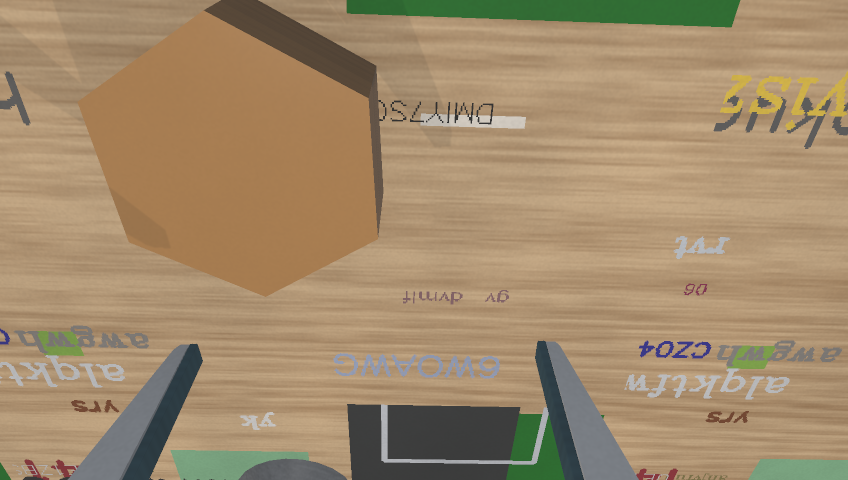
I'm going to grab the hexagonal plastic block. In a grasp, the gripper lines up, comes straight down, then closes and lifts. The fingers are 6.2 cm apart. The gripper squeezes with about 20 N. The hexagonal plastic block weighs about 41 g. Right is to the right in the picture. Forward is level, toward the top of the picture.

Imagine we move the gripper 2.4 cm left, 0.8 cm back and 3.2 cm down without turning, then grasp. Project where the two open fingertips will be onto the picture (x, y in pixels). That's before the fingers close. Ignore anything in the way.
[153, 279] and [409, 277]

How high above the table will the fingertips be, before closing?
0.8 cm

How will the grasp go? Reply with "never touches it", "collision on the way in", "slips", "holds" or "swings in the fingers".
never touches it

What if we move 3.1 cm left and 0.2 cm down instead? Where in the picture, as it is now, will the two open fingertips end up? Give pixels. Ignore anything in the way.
[40, 345] and [371, 342]

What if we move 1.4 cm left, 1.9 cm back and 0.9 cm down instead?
[170, 386] and [456, 383]

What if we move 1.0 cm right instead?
[257, 351] and [591, 348]

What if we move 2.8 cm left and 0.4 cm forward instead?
[40, 337] and [382, 334]

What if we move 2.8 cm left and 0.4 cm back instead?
[55, 366] and [384, 363]

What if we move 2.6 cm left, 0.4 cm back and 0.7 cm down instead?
[86, 342] and [398, 339]
